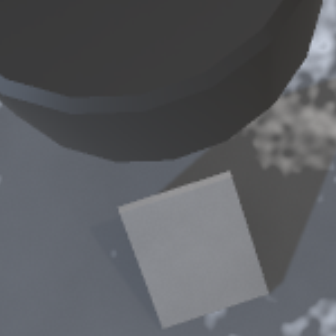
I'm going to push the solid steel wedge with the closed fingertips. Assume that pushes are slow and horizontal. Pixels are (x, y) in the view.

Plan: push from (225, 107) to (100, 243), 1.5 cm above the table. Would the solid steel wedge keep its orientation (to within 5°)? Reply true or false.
false
